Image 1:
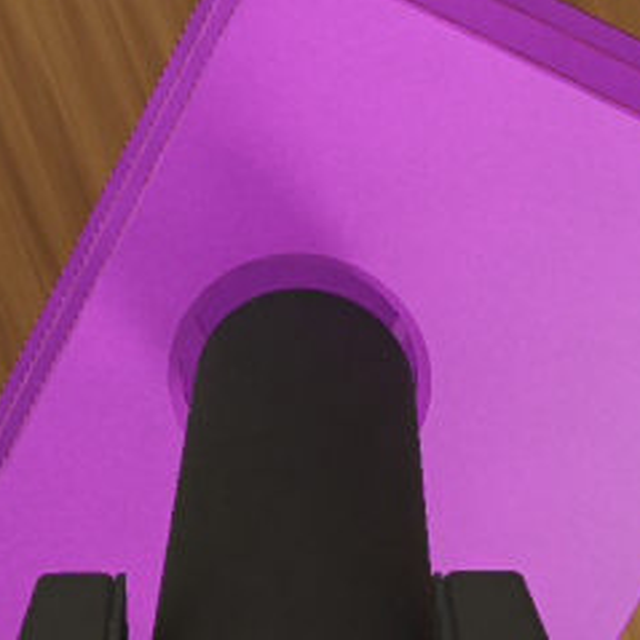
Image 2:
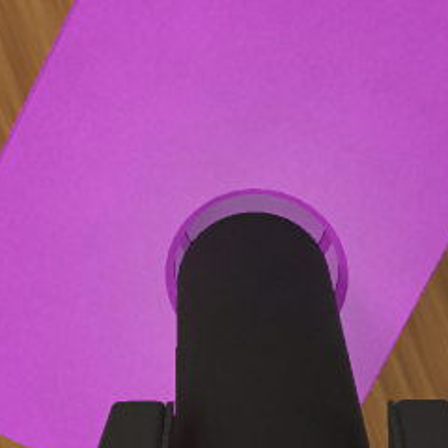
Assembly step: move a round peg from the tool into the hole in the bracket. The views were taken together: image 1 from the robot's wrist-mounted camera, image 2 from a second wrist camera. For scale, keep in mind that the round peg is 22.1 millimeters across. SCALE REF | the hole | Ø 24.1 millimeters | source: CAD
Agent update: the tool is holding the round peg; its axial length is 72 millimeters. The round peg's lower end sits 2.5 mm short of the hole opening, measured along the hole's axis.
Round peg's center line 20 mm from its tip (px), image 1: [299, 515]
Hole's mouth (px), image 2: [256, 276]
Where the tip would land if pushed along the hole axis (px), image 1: [303, 379]
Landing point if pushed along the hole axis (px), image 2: [253, 275]
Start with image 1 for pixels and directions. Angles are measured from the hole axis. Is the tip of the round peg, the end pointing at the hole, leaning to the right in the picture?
Yes
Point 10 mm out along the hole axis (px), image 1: [301, 434]
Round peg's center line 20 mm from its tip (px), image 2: [262, 371]
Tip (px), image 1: [304, 393]
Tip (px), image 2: [253, 285]
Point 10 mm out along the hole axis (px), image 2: [257, 315]
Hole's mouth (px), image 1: [299, 378]
